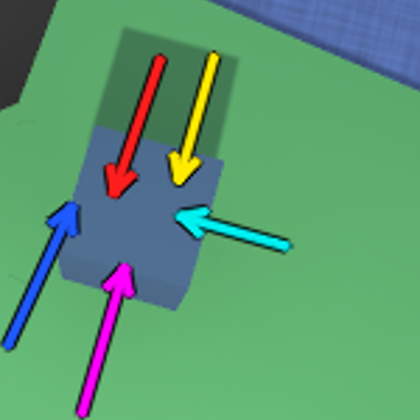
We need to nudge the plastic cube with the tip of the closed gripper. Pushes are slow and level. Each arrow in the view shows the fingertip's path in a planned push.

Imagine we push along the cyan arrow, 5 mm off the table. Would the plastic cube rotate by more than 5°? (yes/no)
yes
